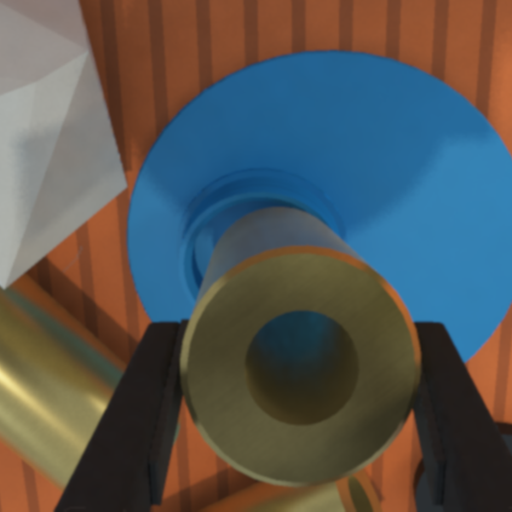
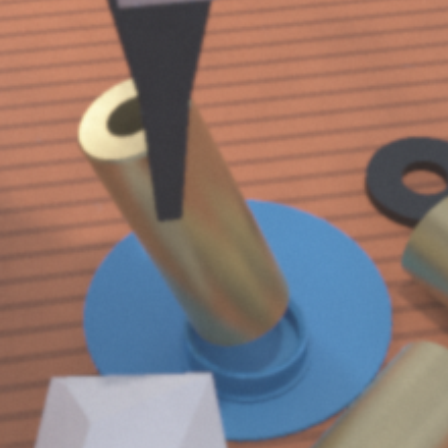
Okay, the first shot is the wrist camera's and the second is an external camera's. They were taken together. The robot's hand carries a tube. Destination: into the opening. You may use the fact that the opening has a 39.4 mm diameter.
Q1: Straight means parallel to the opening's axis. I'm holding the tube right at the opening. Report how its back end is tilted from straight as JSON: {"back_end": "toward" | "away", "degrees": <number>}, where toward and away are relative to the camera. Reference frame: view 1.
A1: {"back_end": "toward", "degrees": 21}
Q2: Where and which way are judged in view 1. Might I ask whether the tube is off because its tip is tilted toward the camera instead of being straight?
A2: No
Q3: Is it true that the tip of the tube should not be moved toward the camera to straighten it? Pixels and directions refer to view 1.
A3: No
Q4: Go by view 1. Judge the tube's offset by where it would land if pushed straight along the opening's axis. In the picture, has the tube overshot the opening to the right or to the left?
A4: It has overshot to the right.
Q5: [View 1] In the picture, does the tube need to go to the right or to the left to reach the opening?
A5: It needs to go to the left.
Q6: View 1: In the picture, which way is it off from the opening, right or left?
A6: right
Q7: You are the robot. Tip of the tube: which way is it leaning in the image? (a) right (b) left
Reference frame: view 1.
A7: b
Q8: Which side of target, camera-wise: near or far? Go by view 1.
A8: Near.
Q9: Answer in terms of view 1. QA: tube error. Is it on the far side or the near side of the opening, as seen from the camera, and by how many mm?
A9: Near side, 1.8 mm
